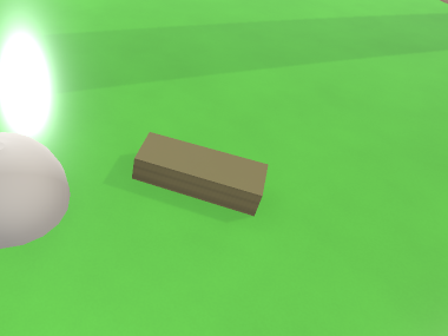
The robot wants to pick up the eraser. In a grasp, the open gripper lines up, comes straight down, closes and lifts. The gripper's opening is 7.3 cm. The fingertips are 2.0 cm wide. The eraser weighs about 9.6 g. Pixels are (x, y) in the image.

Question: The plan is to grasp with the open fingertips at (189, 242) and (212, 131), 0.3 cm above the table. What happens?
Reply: It's held firmly, and lifts cleanly.
